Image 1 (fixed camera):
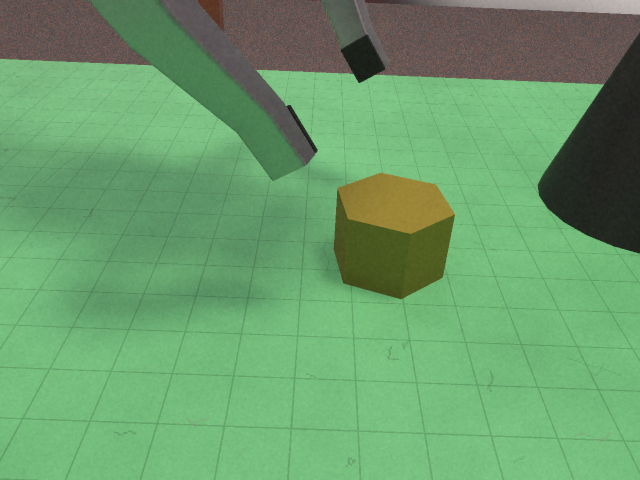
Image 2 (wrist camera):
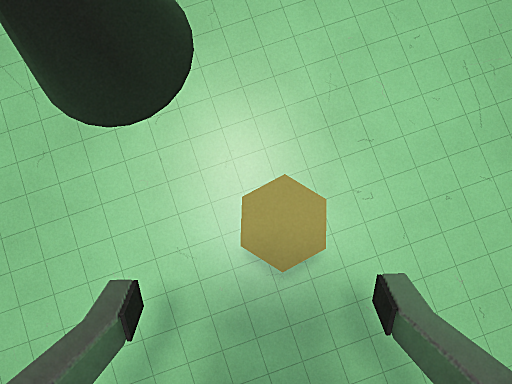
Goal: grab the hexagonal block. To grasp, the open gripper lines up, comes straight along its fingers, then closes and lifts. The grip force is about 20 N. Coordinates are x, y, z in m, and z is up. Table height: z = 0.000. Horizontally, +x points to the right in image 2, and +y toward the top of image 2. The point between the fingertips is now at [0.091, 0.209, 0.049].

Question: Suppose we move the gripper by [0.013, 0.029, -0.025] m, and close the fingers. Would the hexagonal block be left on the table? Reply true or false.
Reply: false

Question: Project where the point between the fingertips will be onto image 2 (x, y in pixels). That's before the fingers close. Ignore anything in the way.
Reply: [289, 207]
